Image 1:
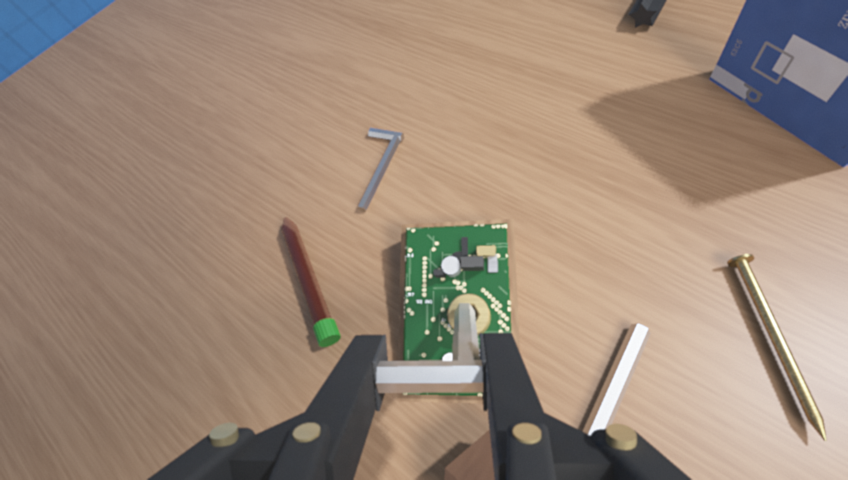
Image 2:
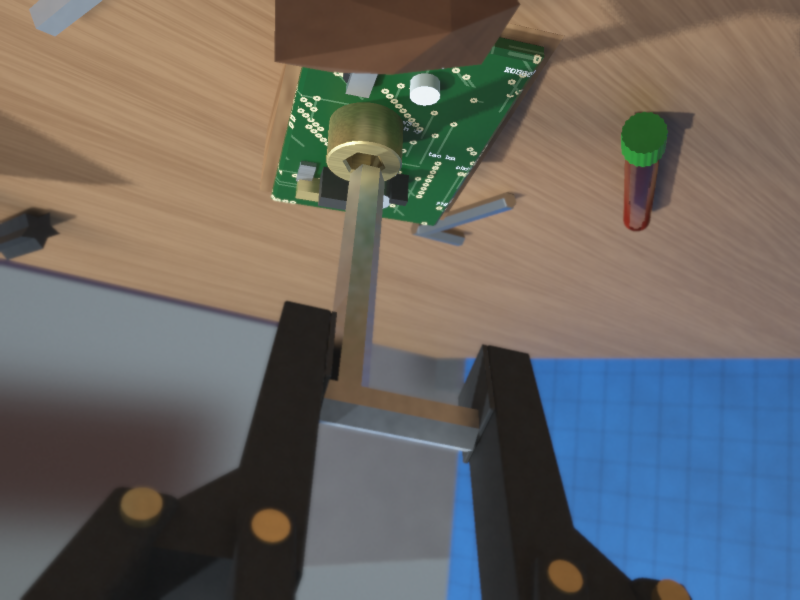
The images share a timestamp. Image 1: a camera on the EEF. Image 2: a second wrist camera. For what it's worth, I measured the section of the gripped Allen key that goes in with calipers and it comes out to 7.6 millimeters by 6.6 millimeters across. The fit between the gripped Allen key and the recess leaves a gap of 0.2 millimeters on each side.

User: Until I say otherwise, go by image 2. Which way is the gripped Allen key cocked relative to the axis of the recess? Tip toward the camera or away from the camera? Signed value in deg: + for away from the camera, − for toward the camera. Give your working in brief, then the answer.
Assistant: If it were straight, the gripped Allen key would be seen about 58° from end-on
It's seen about 36° from end-on
Its tail end leans 58 - 36 = 22° toward the camera, so its tip points away from the camera
Answer: 22
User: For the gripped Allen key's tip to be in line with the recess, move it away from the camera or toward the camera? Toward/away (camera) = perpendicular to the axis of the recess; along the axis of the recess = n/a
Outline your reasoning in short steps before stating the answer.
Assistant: Tip at (367, 177), recess at (364, 164)
Gap along the axis ≈ 2.2 mm
Pushed straight in, it lands at (368, 168)
Its miss has a component of 3.2 px away from the camera
Scale that way ≈ 2.55 px/mm
Offset = 3.2 / 2.55 = 1.3 mm
Answer: Toward
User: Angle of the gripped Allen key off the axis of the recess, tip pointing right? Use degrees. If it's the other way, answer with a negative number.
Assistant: 2
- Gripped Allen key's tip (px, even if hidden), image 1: (464, 311)
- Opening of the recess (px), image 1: (468, 314)
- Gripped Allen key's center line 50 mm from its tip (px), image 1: (465, 358)
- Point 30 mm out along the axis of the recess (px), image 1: (459, 304)
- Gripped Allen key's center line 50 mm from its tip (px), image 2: (349, 349)
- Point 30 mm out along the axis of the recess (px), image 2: (356, 292)
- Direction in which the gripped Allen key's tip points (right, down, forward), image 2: [0.03, -0.70, 0.71]
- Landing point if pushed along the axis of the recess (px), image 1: (465, 311)
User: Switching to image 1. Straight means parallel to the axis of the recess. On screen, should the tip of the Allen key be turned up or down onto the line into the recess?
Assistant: down
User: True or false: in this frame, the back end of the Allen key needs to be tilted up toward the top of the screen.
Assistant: True
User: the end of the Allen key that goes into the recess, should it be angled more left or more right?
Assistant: right
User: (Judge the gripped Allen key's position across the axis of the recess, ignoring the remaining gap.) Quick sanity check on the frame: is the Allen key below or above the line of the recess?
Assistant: Above
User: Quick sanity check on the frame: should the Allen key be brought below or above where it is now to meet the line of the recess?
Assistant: Below
